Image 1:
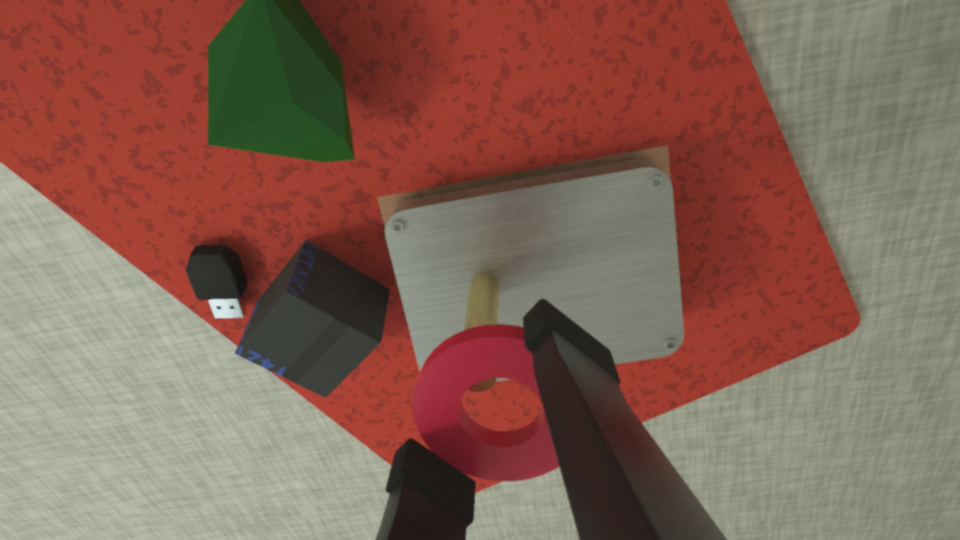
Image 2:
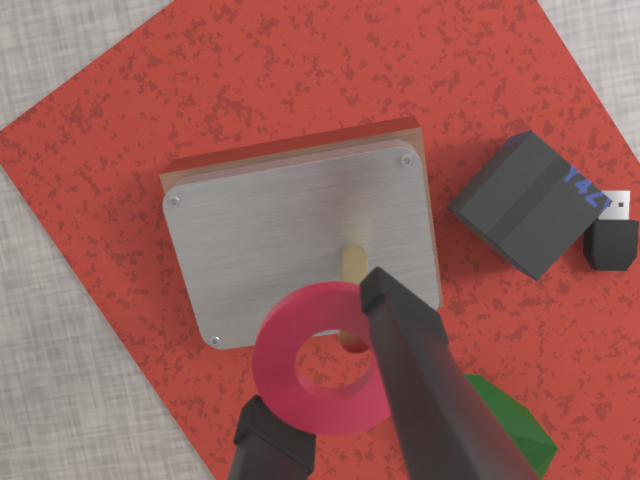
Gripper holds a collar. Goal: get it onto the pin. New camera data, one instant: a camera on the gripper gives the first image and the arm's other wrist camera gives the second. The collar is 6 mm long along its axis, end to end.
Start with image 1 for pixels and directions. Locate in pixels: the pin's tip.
(477,375)
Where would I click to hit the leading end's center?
(501,398)
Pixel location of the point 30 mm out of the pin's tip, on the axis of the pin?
(472,445)
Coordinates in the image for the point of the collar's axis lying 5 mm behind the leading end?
(500,410)
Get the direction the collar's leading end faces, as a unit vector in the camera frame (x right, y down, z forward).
[0.09, -0.42, 0.90]
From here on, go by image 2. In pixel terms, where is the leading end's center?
(333,354)
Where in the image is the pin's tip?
(356,338)
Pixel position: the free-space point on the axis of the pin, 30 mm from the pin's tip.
(359,402)
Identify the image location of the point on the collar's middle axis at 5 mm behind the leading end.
(334,363)
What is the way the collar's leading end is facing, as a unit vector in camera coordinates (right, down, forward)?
[-0.01, -0.30, 0.95]
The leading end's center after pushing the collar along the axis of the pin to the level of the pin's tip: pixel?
(334,335)
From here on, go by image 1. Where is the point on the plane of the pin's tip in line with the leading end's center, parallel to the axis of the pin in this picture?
(501,377)
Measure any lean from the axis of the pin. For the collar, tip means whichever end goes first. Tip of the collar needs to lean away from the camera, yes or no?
Yes
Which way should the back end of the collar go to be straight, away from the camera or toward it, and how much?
Toward the camera, 4 degrees.
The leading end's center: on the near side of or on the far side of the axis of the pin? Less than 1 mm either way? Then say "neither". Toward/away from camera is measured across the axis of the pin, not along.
neither
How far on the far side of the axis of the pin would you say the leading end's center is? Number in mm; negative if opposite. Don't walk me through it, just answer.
0.4
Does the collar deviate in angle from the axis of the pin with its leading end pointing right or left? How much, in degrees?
right, 3°
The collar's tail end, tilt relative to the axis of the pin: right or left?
left
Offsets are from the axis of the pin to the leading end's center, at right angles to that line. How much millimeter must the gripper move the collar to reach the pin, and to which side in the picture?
6.7 mm to the left
